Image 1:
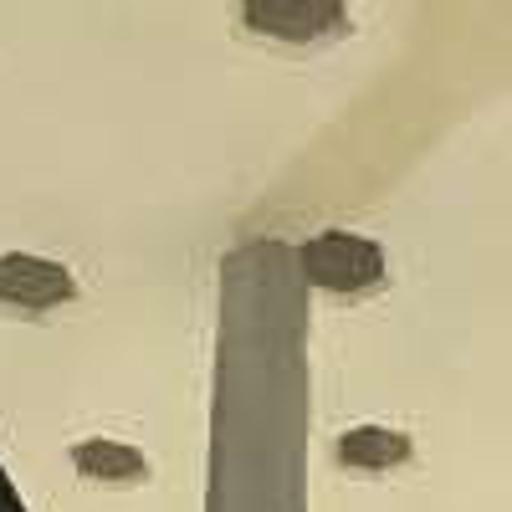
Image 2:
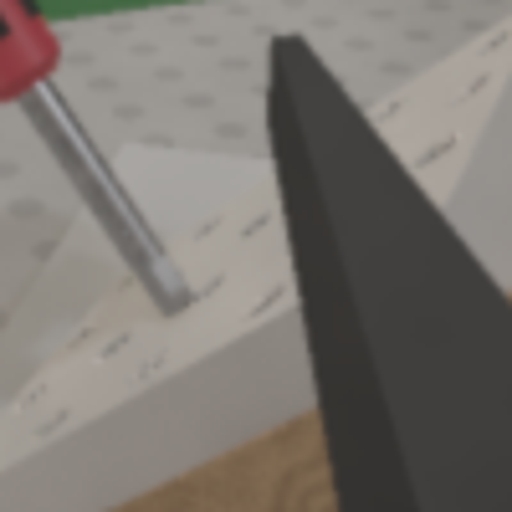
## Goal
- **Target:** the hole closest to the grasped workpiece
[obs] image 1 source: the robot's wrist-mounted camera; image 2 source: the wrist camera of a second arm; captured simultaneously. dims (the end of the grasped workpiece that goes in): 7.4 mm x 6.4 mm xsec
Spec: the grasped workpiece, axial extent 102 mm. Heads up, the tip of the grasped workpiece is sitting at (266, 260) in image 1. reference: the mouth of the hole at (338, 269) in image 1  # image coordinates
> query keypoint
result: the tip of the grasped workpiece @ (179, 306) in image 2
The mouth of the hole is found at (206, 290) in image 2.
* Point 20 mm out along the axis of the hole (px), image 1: (330, 478)
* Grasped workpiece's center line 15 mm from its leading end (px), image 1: (259, 428)
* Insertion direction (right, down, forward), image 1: [0.05, -0.85, 0.52]
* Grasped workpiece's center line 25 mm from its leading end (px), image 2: (103, 193)
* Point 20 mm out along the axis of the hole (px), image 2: (137, 205)
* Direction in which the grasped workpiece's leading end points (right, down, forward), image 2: [0.56, 0.83, 0.03]
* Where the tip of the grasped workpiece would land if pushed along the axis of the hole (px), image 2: (183, 312)
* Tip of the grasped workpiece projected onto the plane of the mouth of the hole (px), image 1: (267, 249)

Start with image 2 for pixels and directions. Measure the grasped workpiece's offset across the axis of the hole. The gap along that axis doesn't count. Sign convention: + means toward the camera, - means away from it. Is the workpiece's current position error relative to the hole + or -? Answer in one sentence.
The error is +.

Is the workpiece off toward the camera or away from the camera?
toward the camera

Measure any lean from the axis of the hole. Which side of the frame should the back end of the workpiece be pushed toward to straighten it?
Left

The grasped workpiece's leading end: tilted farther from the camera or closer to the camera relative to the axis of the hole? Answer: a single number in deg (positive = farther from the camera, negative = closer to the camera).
3.9

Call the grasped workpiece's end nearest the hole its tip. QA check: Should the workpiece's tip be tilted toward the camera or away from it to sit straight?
The tip should be tilted 3.9° toward the camera.
